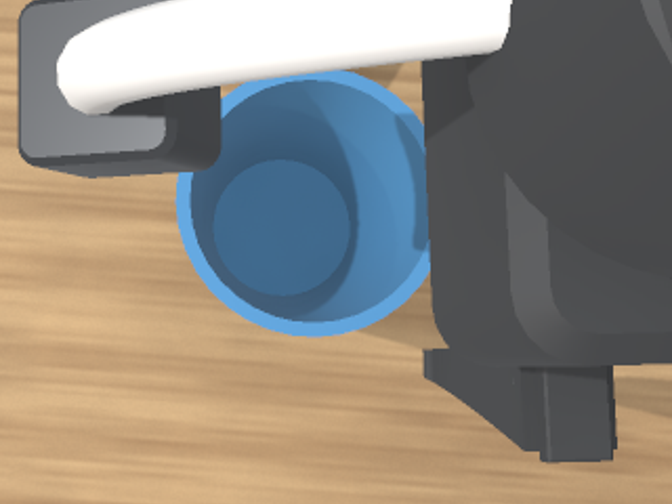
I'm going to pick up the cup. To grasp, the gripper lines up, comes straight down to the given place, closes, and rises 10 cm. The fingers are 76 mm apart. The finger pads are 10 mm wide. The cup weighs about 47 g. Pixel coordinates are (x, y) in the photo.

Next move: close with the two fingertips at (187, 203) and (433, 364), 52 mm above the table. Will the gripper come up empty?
Yes.
